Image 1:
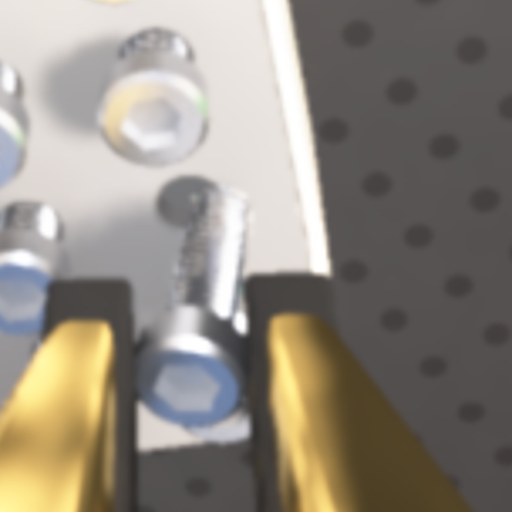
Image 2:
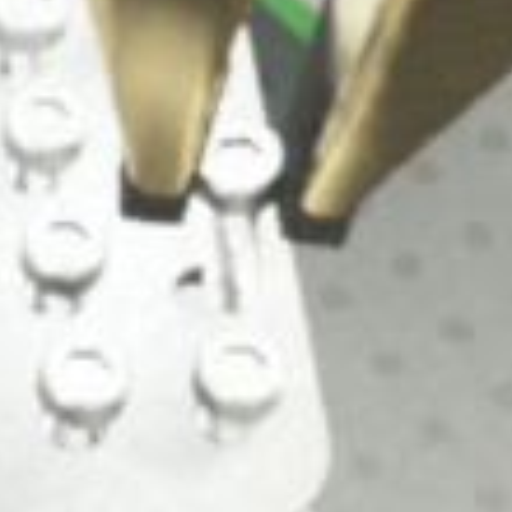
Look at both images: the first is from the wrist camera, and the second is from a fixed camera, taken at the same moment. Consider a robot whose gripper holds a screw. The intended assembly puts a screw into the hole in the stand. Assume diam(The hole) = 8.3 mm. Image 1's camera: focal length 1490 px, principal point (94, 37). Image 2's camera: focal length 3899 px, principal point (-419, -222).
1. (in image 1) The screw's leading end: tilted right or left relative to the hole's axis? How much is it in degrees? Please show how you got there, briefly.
Leading end at (222, 210)
30 mm back along its center line: (190, 371)
If it were straight, that would be at (227, 372)
The difference has a component of 36.9 px left
At about 9.37 px/mm, that's 36.9 / 9.37 = 3.9 mm
Its tail end leans asin(3.9 / 30) = 7° that way, so its leading end points right
Final answer: 7° right
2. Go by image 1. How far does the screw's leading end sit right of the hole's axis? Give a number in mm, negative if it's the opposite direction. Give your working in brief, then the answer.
Leading end at (222, 210), hole at (189, 205)
Gap along the axis ≈ 0.6 mm
Pushed straight in, it lands at (222, 208)
Its miss has a component of 32.2 px right
Scale that way ≈ 8.03 px/mm
Offset = 32.2 / 8.03 = 4.0 mm
Final answer: 4.0
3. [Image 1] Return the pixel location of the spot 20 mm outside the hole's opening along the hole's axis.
(189, 307)
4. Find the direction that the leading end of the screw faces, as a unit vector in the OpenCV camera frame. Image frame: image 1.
[0.19, -0.47, 0.86]
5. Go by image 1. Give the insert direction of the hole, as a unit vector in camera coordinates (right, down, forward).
[0.06, -0.47, 0.88]
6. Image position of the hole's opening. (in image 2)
(203, 290)
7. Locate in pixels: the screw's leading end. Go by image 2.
(233, 293)
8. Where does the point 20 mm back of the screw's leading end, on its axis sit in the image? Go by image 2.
(236, 209)
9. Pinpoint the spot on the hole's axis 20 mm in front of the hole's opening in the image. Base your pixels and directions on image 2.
(225, 208)
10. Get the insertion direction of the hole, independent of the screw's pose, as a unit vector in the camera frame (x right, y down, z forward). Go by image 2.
[-0.02, 0.66, 0.75]
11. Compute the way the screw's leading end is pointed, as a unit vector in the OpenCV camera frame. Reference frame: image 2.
[0.11, 0.67, 0.74]
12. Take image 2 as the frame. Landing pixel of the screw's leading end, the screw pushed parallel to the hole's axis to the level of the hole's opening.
(232, 295)
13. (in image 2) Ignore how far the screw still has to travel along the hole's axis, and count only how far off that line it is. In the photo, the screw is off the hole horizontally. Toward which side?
The right side
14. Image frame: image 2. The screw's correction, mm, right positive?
-4.0 mm
